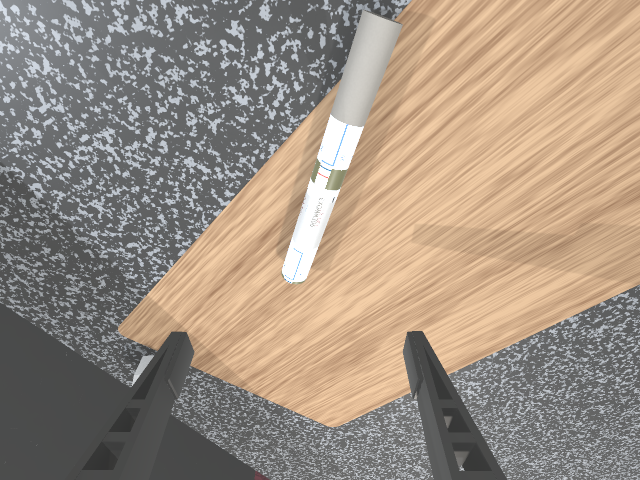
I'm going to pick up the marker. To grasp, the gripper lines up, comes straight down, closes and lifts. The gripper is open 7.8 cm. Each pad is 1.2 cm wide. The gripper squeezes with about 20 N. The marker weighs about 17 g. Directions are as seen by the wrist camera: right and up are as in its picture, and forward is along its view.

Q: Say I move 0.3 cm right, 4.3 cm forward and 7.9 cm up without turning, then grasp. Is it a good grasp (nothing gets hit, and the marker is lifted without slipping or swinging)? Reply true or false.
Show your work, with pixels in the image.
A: Open fingertips: (229, 155) and (388, 154)
Their height above the table: 0.4 cm
Way in: clear.
The fingers overlap it by 1.2 cm from their tips.
Width at the pads: 1.8 cm
Once gripped, the pads press on it head-on.
Weight: about 17 g
Center of mass: (328, 176), 1.0 cm horizontally from the middle of where it's gripped
The pads can hold that.
Answer: true
